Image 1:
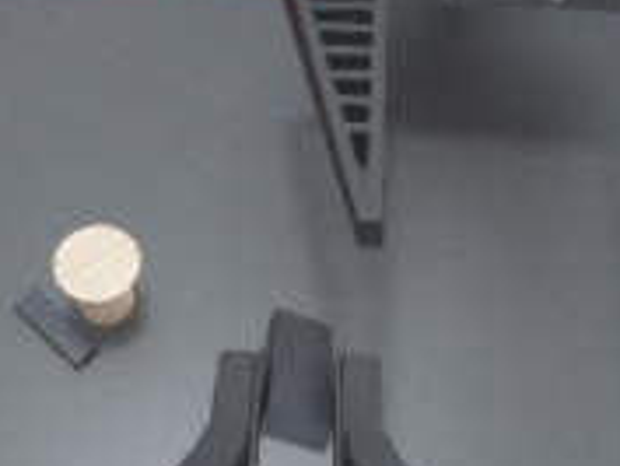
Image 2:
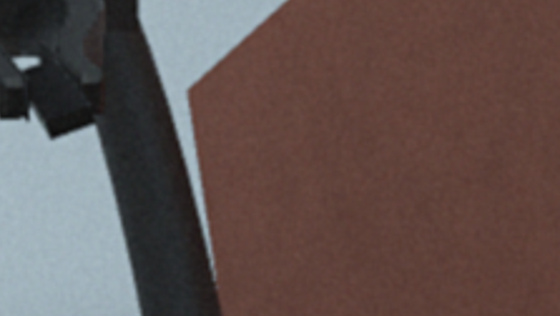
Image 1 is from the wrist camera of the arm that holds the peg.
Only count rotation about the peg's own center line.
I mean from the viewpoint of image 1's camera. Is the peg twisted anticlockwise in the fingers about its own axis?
No
